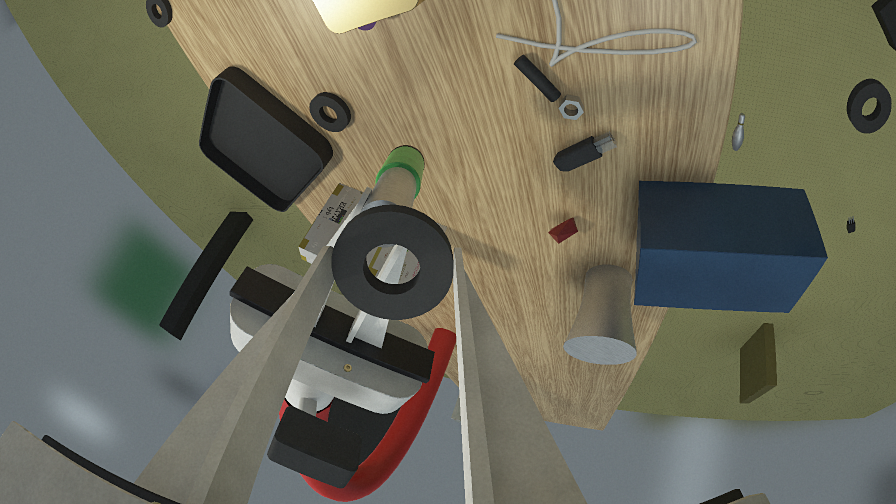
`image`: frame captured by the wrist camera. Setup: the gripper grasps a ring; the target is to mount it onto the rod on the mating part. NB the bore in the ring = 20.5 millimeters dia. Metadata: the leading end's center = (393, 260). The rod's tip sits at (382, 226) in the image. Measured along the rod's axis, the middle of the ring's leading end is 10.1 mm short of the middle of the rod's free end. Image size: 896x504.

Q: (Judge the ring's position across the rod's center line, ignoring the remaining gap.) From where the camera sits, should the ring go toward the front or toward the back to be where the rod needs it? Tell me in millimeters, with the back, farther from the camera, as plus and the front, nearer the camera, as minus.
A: -7.3 mm
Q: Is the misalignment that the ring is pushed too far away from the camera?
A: Yes
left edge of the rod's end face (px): (362, 220)
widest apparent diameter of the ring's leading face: 117 px
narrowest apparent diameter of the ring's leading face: 103 px
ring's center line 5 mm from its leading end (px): (392, 267)
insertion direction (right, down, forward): [-0.02, -0.46, 0.89]
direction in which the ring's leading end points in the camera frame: [-0.02, -0.45, 0.89]
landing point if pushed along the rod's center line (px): (396, 248)
